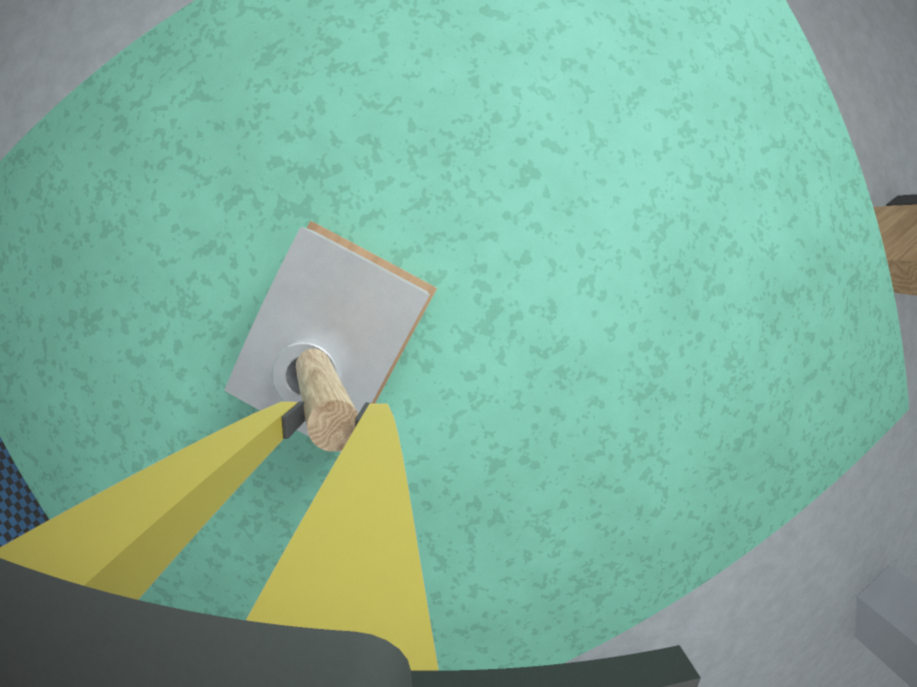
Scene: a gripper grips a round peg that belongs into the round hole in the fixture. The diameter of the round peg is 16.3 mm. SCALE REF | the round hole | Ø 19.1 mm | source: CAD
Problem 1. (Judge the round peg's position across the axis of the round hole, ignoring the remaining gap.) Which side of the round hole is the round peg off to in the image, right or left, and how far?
Right, 5.9 mm
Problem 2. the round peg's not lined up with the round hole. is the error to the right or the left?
to the right
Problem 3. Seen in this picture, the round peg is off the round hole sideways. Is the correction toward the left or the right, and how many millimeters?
Toward the left, 5.9 mm
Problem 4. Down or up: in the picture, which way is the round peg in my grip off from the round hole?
up
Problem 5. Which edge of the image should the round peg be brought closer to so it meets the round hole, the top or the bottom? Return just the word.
bottom
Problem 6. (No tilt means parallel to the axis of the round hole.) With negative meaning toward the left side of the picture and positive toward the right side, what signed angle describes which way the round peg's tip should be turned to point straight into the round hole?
+15.1°
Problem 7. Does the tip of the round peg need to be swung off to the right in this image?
Yes.
